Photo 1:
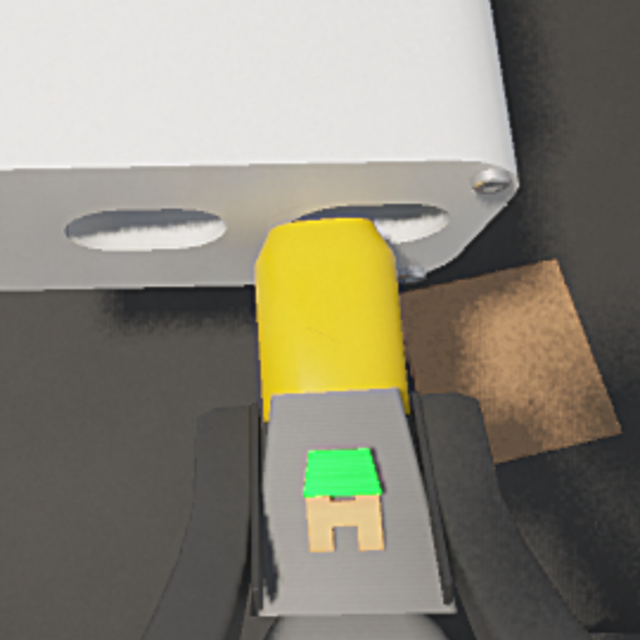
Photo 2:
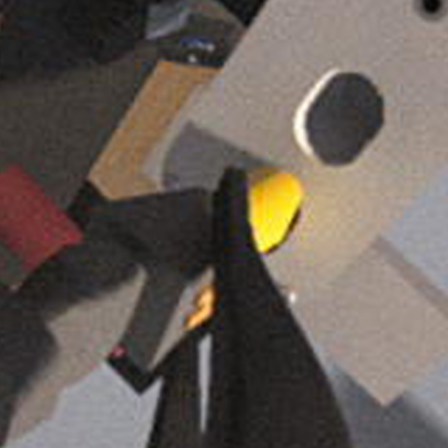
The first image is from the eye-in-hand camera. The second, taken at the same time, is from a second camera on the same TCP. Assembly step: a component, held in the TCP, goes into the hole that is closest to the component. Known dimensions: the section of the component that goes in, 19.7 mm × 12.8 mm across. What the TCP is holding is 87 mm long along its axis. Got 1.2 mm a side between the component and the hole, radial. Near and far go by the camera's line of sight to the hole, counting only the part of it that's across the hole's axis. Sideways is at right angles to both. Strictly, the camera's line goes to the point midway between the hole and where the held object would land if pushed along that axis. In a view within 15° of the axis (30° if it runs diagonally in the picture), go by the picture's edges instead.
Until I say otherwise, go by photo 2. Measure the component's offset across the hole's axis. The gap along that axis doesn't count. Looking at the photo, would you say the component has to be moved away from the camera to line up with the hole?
Yes
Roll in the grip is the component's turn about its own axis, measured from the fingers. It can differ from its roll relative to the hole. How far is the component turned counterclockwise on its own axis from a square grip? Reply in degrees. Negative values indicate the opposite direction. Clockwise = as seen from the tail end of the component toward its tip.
0
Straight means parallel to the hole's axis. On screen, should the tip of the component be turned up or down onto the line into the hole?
up
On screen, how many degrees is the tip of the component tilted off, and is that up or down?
5°, down
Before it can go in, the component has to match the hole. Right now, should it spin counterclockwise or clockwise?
clockwise
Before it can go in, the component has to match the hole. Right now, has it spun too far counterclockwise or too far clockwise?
counterclockwise
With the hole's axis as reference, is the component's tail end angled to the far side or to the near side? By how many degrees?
1 deg to the far side
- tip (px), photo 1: (321, 228)
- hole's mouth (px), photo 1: (367, 225)
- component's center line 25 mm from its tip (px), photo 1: (335, 404)
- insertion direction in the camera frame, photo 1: [-0.03, -0.95, 0.32]
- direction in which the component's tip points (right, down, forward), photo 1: [-0.04, -0.97, 0.23]
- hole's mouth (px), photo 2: (260, 214)
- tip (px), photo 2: (278, 199)
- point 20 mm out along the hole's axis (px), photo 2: (214, 251)
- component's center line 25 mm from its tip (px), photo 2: (211, 238)
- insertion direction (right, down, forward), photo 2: [0.54, -0.25, 0.81]
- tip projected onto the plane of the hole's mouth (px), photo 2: (279, 197)
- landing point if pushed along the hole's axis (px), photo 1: (320, 224)
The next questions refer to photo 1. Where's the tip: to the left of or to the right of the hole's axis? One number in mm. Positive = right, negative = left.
-6.6
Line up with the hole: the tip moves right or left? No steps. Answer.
right
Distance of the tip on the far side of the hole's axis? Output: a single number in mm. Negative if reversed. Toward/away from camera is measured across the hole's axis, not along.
-2.5
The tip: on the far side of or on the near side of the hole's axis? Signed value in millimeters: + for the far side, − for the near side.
-2.5
